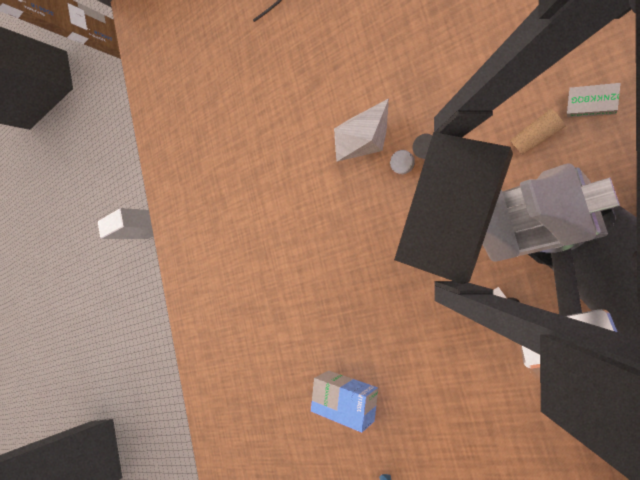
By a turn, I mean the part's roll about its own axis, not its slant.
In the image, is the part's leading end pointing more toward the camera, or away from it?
away
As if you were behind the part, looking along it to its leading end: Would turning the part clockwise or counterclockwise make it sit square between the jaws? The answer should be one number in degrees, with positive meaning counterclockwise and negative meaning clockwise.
18
